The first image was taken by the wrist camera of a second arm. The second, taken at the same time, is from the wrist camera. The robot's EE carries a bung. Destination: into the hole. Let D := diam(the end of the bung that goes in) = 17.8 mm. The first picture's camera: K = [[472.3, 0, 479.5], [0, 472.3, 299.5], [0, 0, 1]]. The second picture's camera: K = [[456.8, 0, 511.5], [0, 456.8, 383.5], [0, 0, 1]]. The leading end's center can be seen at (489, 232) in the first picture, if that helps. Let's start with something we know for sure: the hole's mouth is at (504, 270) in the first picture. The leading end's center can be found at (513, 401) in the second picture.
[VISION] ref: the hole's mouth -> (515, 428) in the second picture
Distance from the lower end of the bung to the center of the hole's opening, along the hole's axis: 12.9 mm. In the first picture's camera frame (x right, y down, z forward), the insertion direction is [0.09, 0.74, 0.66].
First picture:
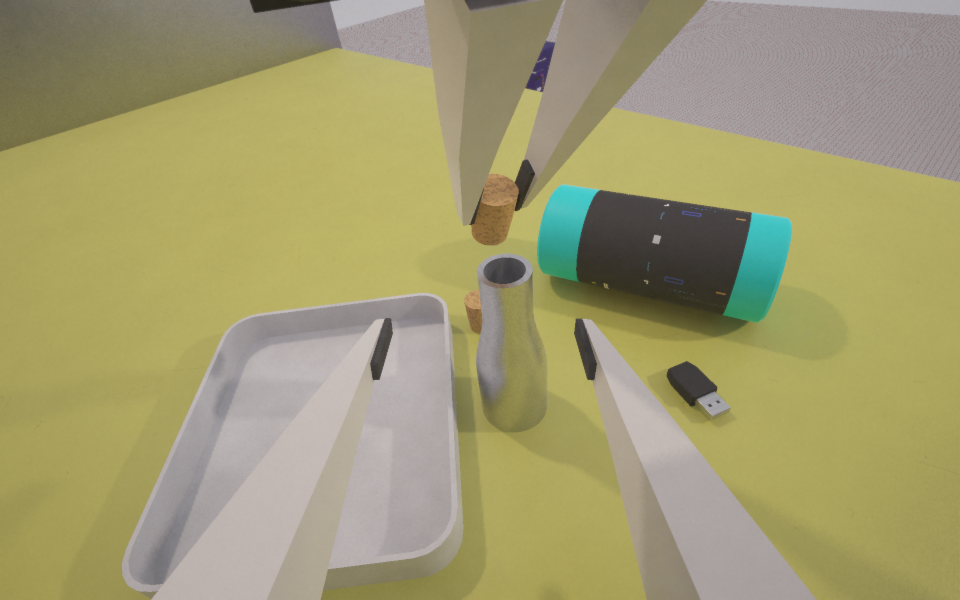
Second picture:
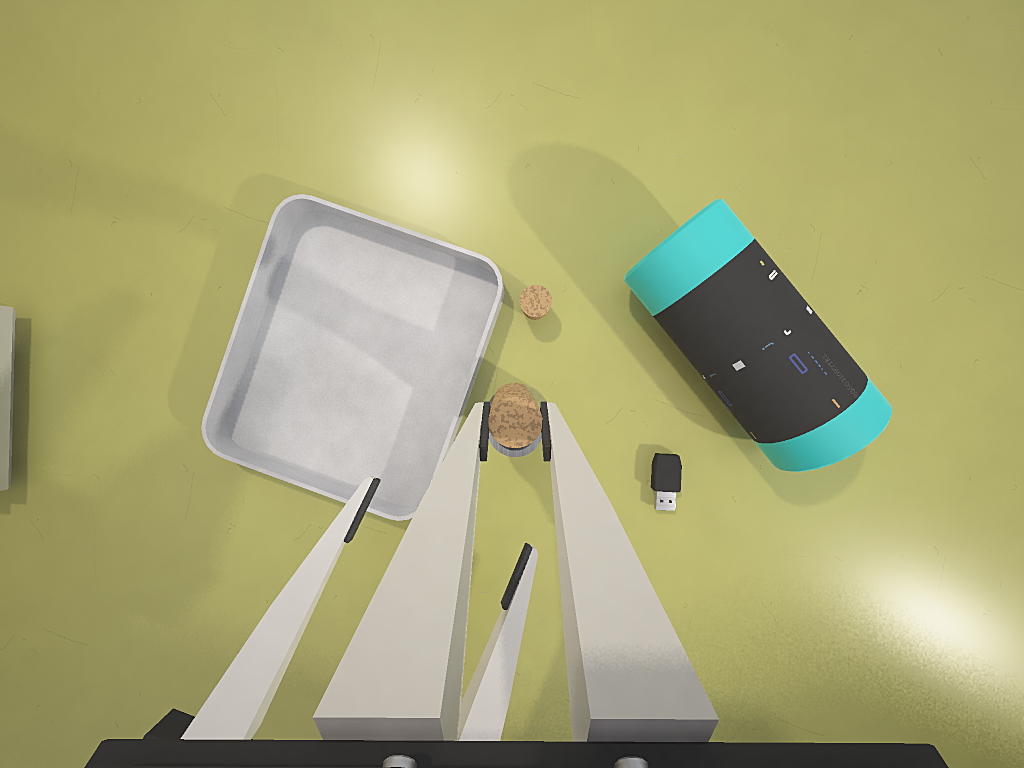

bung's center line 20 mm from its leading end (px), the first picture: (493, 197)
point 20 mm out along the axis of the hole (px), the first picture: (501, 231)
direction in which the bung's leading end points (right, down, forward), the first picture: [-0.07, 0.58, 0.81]
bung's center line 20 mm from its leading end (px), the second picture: (515, 418)
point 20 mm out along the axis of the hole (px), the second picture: (513, 434)
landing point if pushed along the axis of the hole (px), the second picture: (514, 400)
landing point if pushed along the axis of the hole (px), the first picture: (491, 256)
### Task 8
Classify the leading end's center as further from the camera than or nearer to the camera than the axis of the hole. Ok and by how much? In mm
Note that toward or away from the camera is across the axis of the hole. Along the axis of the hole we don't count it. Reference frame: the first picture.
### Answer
further, 11.1 mm
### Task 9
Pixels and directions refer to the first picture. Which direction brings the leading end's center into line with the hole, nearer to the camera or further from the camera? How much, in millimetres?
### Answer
nearer, 11.1 mm
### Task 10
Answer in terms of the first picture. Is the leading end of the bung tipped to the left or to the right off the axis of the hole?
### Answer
left
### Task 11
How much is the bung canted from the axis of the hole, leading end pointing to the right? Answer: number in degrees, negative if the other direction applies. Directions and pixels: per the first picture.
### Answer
-9
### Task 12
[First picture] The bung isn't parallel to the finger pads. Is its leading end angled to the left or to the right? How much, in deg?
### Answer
left, 2°
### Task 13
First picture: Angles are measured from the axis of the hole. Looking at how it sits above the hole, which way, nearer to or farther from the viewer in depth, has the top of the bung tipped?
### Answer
Toward the viewer
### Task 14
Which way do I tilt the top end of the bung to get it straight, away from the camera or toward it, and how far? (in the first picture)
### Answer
Away from the camera, 13 degrees
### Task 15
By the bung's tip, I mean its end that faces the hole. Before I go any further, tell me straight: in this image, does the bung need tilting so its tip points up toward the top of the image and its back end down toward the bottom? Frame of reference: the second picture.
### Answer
No
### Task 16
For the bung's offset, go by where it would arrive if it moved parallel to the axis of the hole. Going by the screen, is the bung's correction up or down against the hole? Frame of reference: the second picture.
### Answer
The correction is down on the screen.
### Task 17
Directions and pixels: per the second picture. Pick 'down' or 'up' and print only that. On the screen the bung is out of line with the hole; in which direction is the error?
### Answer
up
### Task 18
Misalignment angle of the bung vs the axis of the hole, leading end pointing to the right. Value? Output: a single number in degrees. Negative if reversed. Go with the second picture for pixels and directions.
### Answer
-3
